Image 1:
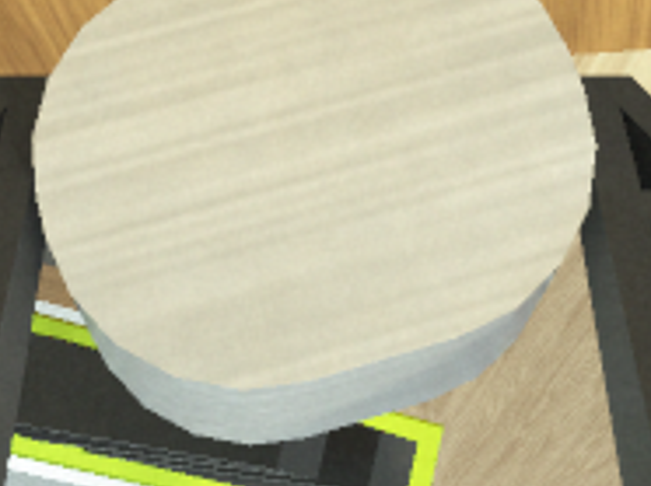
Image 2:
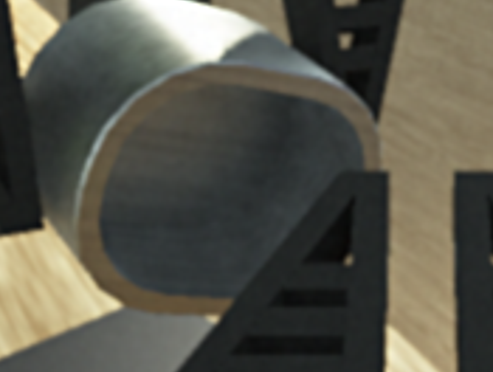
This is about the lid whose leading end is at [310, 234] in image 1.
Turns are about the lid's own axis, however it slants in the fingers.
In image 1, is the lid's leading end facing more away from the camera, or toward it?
Away
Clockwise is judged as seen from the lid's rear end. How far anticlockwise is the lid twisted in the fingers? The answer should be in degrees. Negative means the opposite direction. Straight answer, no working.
+17
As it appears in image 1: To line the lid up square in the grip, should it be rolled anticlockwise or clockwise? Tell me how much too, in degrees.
17° clockwise
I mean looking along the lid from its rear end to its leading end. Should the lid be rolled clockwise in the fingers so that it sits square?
Yes
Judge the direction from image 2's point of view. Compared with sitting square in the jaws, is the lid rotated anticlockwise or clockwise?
Clockwise
